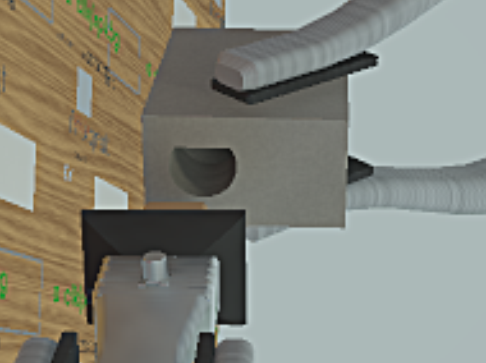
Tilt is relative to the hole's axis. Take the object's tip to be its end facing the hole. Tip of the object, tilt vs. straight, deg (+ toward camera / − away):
-4°
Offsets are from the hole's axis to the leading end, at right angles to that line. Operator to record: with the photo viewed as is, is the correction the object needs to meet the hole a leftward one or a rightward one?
Rightward
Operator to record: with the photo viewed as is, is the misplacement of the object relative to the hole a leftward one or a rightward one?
Leftward
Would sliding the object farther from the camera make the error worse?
Yes
